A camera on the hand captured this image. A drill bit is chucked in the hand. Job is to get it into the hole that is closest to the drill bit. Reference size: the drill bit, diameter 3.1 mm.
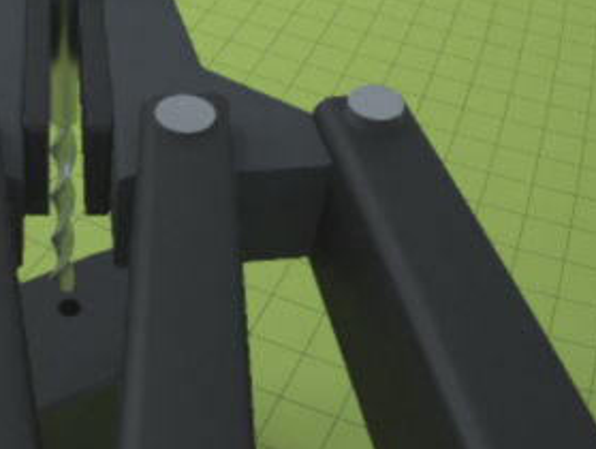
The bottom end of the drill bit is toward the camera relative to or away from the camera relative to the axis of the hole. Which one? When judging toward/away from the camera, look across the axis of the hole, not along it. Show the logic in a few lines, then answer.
Lower end at (61, 285), hole at (69, 307)
Gap along the axis ≈ 10.5 mm
Pushed straight in, it lands at (61, 331)
Its miss has a component of 24.4 px toward the camera
Scale that way ≈ 5.44 px/mm
Offset = 24.4 / 5.44 = 4.5 mm
So: Toward

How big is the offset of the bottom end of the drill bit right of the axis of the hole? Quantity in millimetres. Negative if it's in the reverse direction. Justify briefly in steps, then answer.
Lower end at (61, 285), hole at (69, 307)
Gap along the axis ≈ 10.5 mm
Pushed straight in, it lands at (61, 331)
Its miss has a component of 8.1 px left
Scale that way ≈ 7.24 px/mm
Offset = 8.1 / 7.24 = 1.1 mm
So: -1.1
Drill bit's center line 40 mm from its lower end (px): (64, 42)
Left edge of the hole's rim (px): (57, 307)
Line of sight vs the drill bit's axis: 39°
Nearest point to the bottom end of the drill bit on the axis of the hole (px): (70, 260)
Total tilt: 0°
